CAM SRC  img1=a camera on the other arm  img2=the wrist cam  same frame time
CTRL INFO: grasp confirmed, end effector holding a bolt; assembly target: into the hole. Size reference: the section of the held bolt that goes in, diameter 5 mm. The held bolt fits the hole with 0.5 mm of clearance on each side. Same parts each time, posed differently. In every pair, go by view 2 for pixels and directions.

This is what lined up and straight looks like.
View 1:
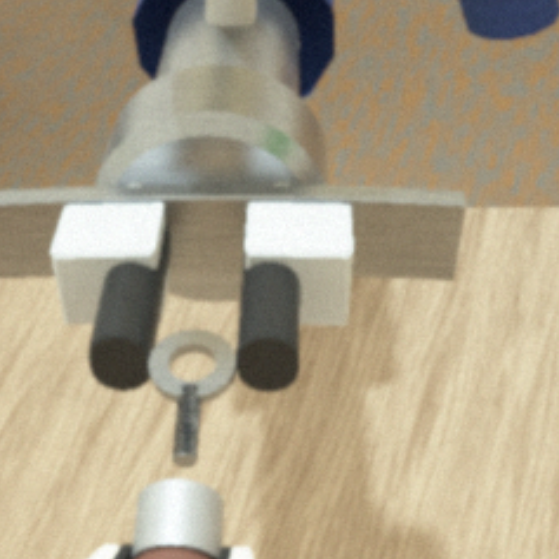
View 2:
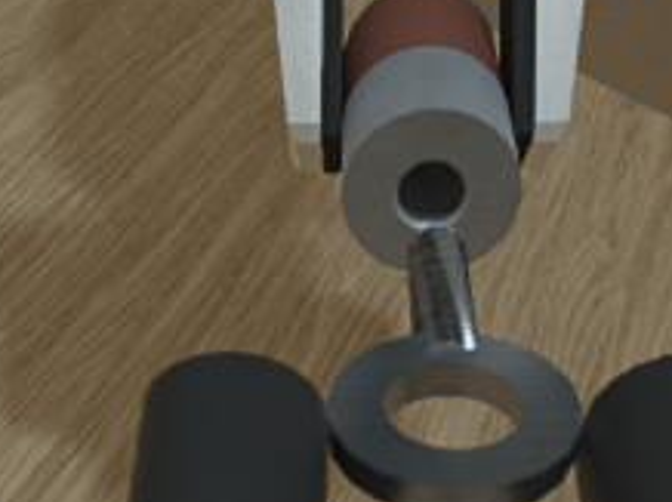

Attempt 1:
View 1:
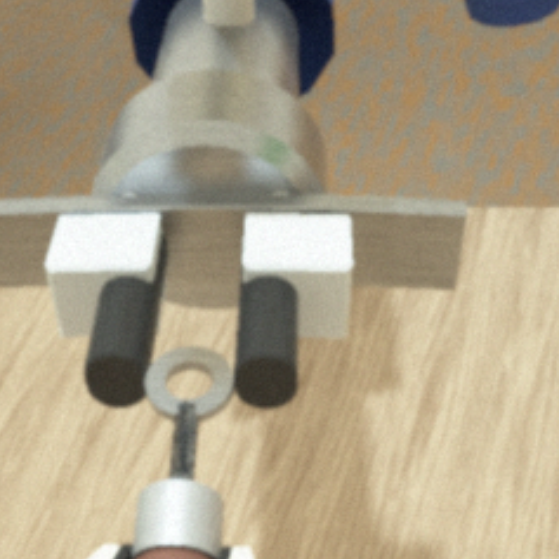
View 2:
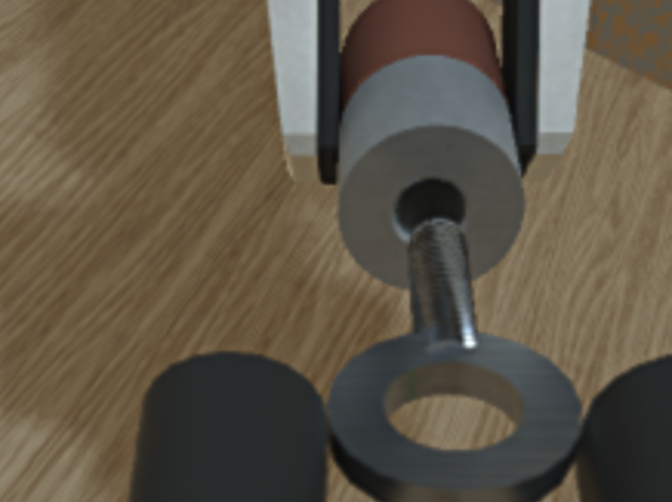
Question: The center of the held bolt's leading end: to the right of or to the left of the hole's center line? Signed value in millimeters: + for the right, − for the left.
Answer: 0

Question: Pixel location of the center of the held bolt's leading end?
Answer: (436, 243)

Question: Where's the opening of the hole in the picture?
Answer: (430, 213)

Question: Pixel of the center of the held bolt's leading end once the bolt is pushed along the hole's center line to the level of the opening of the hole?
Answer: (434, 214)

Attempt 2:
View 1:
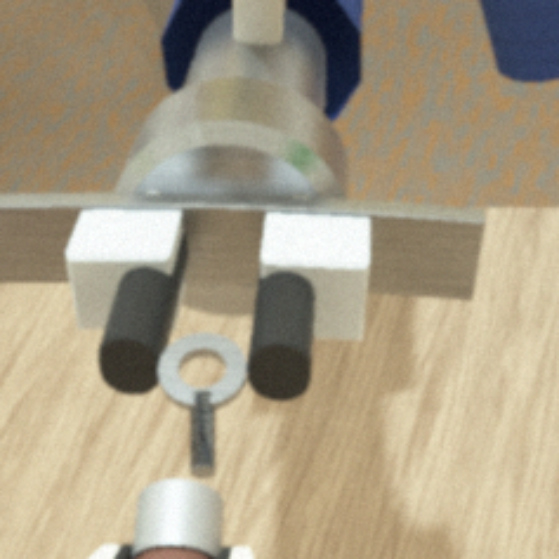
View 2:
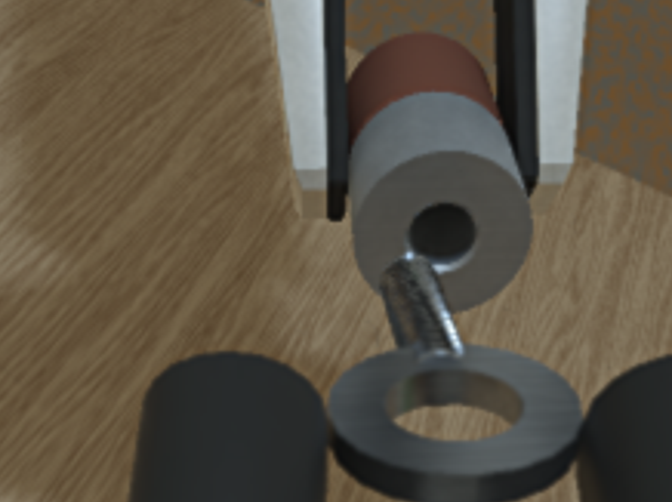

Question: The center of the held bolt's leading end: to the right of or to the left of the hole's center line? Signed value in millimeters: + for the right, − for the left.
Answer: -4

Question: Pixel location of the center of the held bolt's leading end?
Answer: (407, 279)

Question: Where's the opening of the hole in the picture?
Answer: (442, 237)

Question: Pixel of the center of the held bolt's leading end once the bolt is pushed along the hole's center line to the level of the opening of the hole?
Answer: (401, 241)

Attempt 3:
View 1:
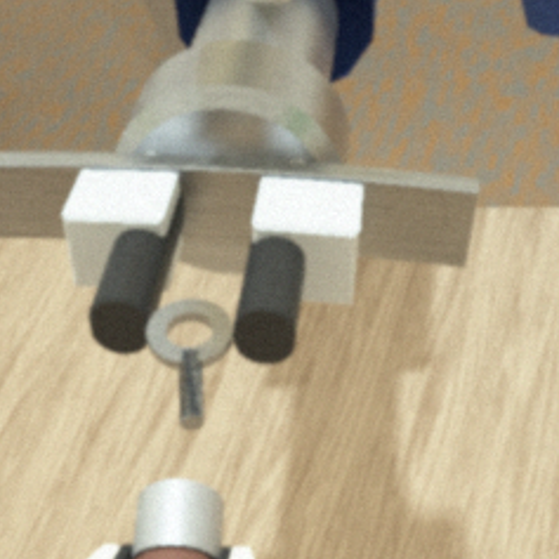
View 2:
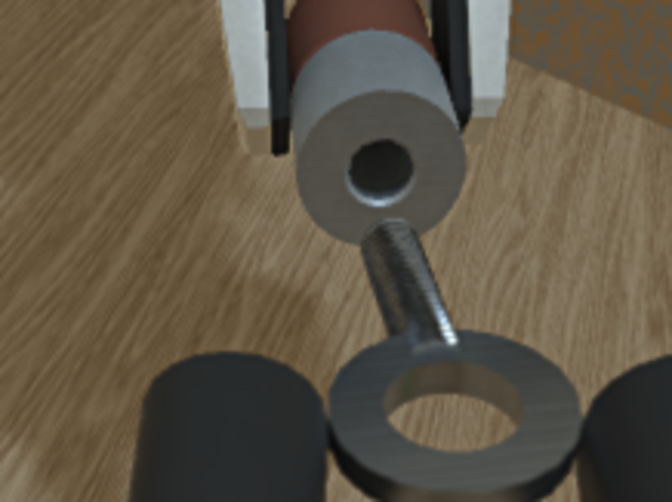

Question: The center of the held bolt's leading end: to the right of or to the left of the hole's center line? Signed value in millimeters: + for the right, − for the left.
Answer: -1

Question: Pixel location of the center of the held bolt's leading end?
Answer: (388, 242)

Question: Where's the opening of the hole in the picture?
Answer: (381, 172)

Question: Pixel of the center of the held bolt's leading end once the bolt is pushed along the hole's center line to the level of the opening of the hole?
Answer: (370, 149)

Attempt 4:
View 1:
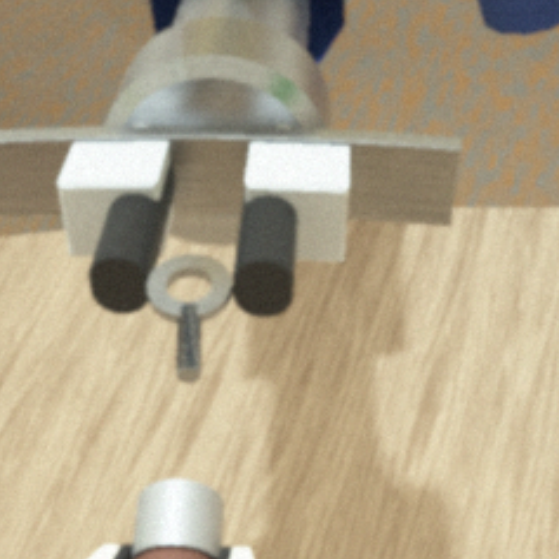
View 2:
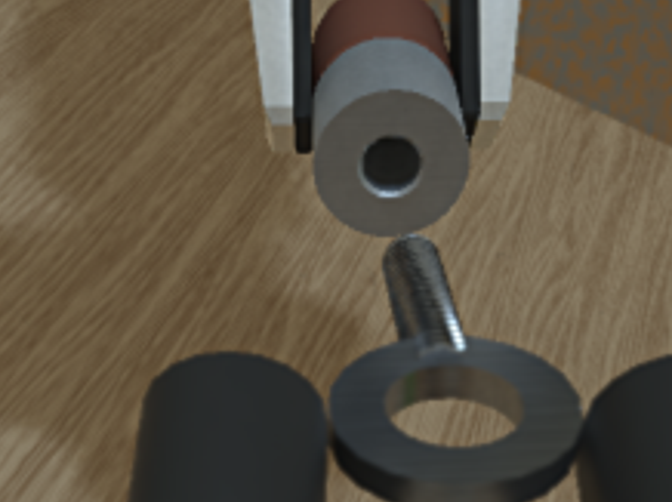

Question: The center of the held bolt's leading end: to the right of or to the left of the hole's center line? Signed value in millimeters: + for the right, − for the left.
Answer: 1

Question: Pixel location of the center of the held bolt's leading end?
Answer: (410, 259)

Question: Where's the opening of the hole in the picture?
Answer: (391, 166)

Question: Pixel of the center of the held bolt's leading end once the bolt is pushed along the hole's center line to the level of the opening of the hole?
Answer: (393, 123)
